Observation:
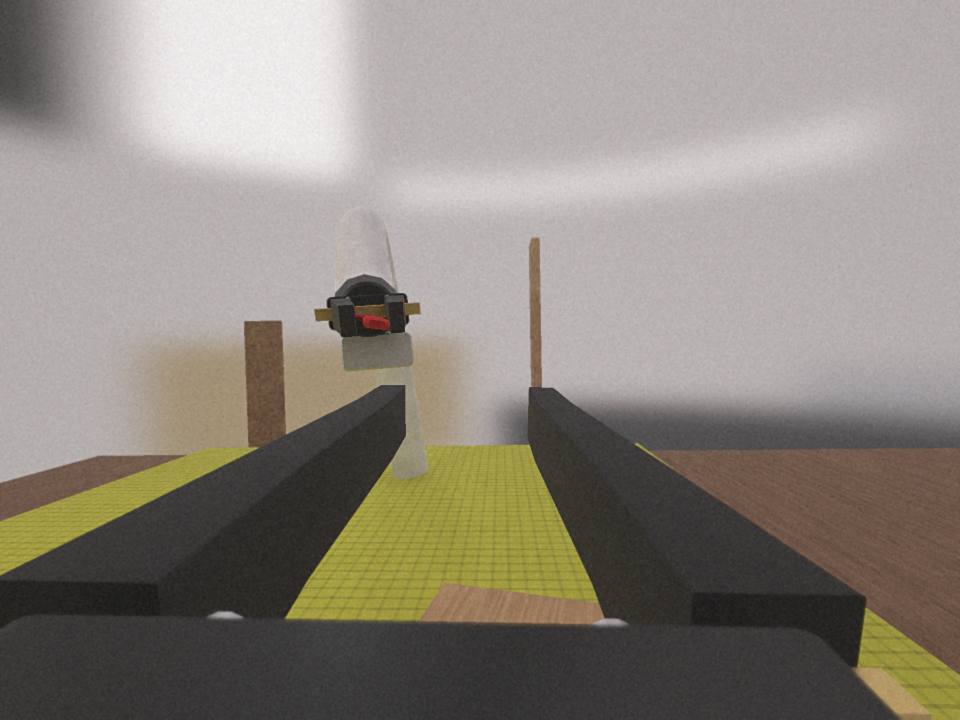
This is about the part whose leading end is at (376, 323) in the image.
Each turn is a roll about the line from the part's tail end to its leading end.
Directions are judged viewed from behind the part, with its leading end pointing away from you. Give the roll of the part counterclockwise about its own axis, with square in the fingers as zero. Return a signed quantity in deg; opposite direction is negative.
13
